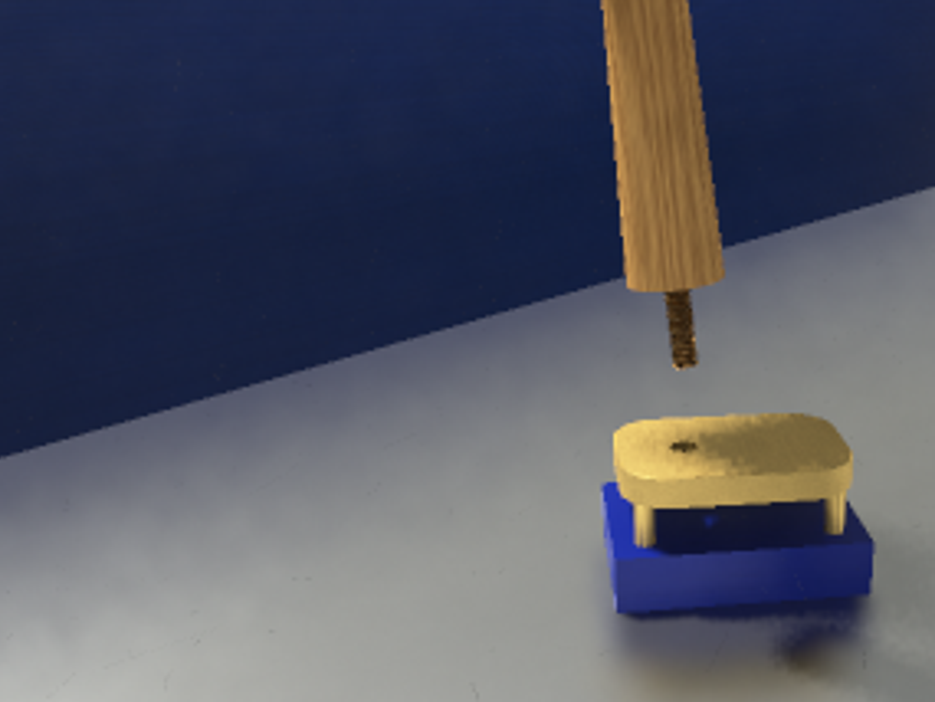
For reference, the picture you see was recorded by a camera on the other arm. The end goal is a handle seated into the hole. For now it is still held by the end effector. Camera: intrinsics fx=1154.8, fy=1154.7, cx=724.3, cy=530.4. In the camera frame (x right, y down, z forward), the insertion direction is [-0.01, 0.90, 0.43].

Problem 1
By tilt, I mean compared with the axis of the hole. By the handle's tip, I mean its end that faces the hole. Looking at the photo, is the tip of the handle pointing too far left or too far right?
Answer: It's pointing too far right.

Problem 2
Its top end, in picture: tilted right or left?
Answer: left

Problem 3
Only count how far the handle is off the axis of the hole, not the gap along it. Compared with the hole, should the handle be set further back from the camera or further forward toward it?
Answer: Further back

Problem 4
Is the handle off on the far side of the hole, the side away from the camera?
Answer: No

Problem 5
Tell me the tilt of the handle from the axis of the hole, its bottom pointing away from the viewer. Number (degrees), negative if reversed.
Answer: -2

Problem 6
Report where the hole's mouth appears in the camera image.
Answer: [683, 446]

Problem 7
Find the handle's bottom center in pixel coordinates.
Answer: [685, 365]

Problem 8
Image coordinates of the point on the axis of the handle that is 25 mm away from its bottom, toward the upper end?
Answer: [673, 253]

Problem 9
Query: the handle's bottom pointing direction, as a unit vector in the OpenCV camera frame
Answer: [0.09, 0.91, 0.40]

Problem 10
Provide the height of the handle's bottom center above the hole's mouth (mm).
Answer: 28.6

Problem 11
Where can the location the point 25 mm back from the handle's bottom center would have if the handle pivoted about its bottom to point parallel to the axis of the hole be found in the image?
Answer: [684, 253]

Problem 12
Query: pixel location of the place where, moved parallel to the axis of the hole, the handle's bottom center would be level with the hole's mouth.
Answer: [686, 482]

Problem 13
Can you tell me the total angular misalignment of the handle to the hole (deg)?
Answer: 6
